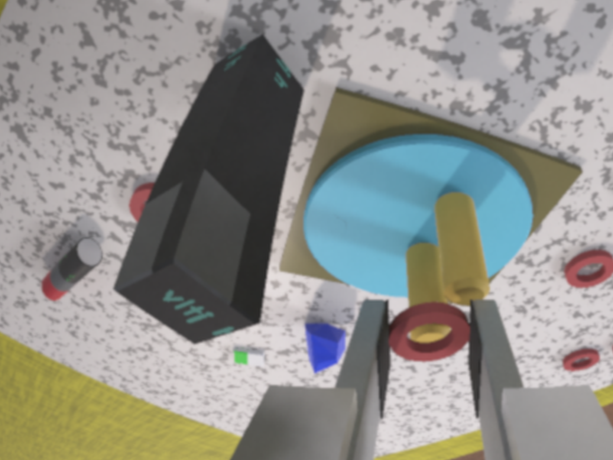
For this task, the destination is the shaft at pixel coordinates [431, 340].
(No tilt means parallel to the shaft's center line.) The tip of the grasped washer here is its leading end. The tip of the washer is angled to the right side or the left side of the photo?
It is angled to the left side.

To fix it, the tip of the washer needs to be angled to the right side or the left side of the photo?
It needs to be angled to the right side.

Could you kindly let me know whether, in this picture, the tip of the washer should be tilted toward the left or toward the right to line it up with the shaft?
The tip should be tilted toward the right.

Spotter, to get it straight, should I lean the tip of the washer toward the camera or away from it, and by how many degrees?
Toward the camera, 7°

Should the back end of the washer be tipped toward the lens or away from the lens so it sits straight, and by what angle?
Away from the lens, 7°

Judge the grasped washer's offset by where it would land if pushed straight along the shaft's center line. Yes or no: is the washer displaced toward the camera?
Yes
